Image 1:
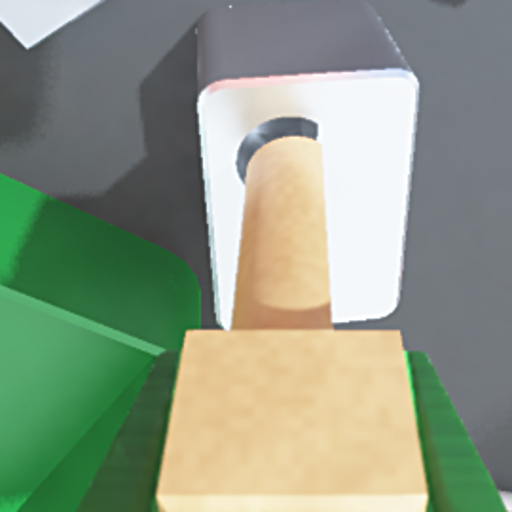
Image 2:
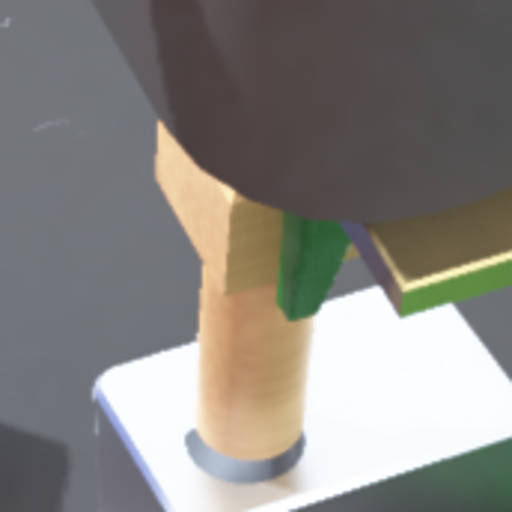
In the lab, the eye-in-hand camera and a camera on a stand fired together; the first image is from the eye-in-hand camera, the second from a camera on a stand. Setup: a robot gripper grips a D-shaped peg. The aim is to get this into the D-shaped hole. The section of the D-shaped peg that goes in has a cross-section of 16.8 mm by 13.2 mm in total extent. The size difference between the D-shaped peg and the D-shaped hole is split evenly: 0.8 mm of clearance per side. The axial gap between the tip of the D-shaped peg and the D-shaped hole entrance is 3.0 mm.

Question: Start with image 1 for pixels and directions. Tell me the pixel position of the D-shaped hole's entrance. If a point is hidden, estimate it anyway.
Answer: x=286, y=160

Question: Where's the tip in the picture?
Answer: x=294, y=173

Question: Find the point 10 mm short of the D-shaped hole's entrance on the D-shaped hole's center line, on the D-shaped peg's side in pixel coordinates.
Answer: x=294, y=194

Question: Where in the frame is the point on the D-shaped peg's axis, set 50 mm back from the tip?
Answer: x=292, y=431

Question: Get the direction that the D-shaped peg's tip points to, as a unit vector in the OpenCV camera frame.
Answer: [-0.01, -0.49, 0.87]

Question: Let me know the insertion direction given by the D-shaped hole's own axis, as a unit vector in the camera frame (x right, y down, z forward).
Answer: [-0.14, -0.49, 0.86]

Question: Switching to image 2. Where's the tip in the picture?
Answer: x=248, y=420

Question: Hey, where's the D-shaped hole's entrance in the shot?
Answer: x=245, y=440

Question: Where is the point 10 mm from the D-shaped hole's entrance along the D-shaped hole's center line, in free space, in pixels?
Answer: x=245, y=392

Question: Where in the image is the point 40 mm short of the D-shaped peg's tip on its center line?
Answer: x=264, y=243

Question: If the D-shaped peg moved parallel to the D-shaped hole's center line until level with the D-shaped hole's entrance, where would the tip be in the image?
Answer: x=248, y=434

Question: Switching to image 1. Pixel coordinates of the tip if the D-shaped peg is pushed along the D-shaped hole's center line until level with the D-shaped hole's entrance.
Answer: x=292, y=164

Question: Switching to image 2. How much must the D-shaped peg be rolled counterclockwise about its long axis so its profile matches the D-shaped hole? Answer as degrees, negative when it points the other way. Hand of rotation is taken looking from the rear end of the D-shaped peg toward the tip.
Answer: 1

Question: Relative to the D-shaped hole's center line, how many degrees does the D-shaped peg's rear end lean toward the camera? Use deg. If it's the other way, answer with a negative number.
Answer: 7

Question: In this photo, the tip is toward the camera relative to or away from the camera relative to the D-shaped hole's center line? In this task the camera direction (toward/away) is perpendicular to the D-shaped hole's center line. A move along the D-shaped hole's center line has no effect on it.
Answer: Away

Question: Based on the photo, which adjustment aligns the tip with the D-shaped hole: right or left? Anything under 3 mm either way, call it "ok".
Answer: ok

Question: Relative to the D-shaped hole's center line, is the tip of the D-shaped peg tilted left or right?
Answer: Left

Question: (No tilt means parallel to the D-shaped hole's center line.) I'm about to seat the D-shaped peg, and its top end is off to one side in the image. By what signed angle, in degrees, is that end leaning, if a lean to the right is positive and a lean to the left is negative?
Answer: 3°

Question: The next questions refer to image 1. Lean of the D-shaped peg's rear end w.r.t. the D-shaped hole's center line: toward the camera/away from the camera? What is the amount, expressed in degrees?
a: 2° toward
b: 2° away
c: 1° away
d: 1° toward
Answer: a

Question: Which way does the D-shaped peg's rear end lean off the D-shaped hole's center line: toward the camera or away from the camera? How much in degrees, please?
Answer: Toward, 2°
